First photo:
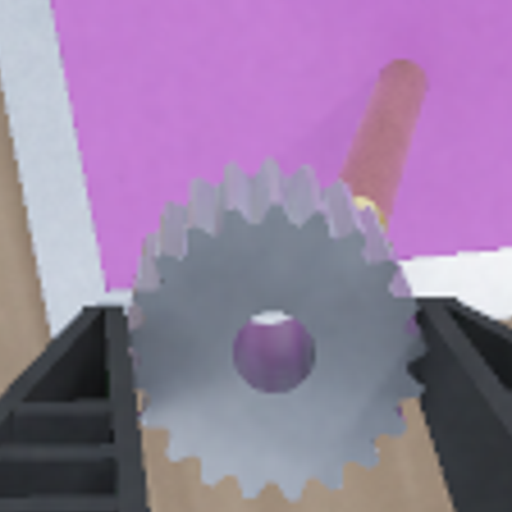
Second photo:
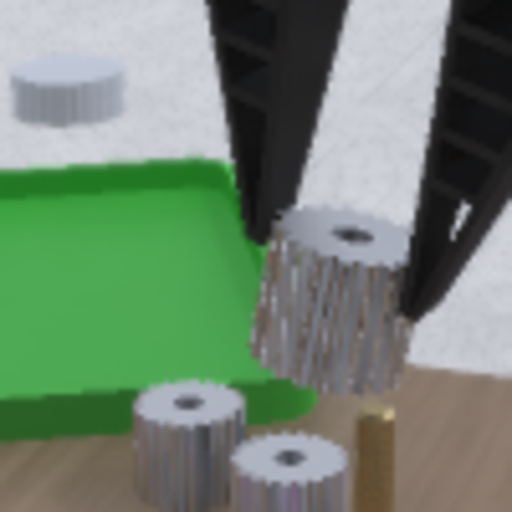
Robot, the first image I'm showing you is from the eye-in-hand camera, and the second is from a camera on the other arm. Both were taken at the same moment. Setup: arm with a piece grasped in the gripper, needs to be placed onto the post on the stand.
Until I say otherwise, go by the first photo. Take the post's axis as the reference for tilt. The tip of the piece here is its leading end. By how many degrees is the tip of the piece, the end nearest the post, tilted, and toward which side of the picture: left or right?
7° to the left

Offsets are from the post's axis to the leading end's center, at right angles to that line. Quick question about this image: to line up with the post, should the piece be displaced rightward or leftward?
It should be displaced rightward.

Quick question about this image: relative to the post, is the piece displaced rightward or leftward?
It's displaced leftward.

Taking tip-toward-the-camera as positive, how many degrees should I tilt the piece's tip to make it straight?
8 degrees

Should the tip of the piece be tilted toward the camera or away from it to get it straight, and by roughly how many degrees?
Toward the camera, 8°

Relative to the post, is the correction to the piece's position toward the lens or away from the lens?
Toward the lens

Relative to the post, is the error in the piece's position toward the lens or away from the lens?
Away from the lens
